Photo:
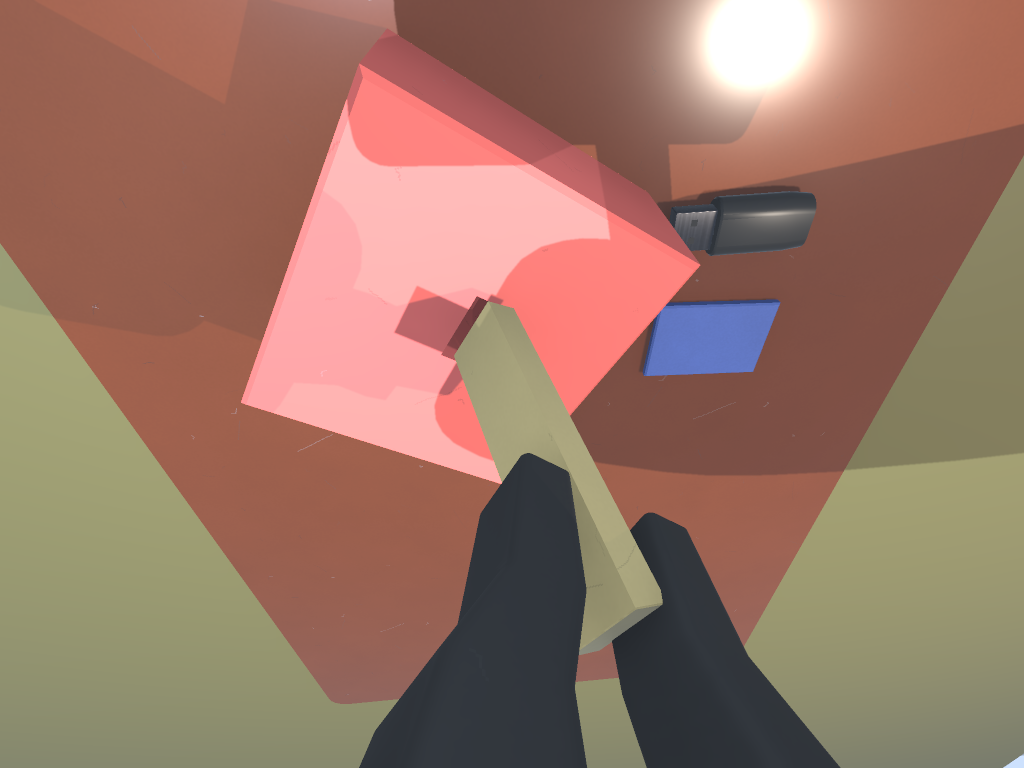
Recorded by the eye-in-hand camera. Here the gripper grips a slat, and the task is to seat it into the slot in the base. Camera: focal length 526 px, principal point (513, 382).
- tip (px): (483, 331)
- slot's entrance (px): (475, 334)
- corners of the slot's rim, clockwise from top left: (476, 296), (511, 311), (473, 368), (440, 355)
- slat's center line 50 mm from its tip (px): (573, 535)
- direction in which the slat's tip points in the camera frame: [-0.33, -0.72, 0.61]
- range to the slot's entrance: 12.1 cm
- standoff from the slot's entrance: 4 mm
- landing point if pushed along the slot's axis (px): (482, 321)

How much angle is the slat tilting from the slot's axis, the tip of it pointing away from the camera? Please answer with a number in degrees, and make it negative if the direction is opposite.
-9

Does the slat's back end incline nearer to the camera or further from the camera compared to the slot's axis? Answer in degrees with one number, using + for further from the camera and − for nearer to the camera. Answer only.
9

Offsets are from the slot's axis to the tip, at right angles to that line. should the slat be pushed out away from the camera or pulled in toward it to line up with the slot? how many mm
pushed out away from the camera, 3 mm

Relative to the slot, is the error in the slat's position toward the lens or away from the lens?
Toward the lens

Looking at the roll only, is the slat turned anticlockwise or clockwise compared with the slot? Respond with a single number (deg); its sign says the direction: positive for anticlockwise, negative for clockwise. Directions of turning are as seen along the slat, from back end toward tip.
0
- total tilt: 17 degrees
